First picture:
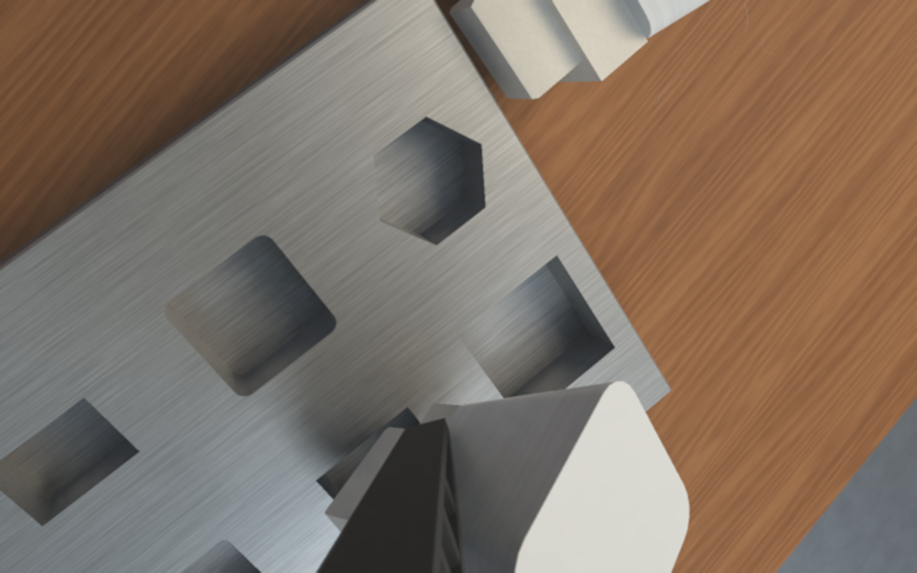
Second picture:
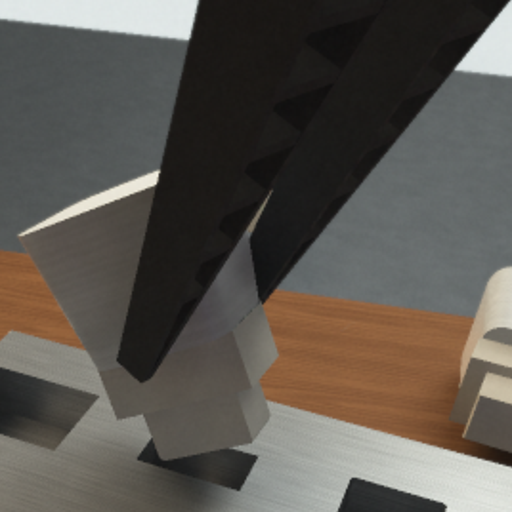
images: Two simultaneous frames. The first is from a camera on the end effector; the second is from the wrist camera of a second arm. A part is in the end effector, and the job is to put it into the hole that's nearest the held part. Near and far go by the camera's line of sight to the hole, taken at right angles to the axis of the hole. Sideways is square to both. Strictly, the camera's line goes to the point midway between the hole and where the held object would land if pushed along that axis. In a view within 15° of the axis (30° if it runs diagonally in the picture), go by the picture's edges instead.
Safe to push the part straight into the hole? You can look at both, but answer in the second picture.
No. Swing the part's back end 29° right and 12° toward the camera, pivoting on its tip. Shift the part 3.9 mm left and 2.6 mm away from the camera. Then slide it straight in.

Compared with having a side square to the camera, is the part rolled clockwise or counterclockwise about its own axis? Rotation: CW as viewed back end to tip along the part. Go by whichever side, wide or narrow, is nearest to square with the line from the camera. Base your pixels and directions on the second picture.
Clockwise

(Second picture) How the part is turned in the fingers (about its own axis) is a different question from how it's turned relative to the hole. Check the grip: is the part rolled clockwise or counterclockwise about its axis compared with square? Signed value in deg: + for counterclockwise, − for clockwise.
+16
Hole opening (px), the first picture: [383, 467]
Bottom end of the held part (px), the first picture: [372, 489]
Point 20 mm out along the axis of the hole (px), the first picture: [403, 507]
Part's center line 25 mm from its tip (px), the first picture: [446, 504]
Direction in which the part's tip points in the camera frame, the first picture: [-0.72, 0.05, 0.69]
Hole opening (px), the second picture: [197, 458]
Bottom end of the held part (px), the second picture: [216, 440]
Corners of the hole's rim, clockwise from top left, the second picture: [159, 427], [258, 456], [239, 491], [135, 459]
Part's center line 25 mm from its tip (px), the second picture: [184, 352]
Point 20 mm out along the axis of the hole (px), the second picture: [209, 393]
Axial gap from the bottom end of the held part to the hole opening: 8.2 mm
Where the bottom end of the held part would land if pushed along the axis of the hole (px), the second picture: [211, 465]
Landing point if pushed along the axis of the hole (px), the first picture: [365, 474]

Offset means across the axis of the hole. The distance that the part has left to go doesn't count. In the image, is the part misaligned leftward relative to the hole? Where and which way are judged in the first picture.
Yes
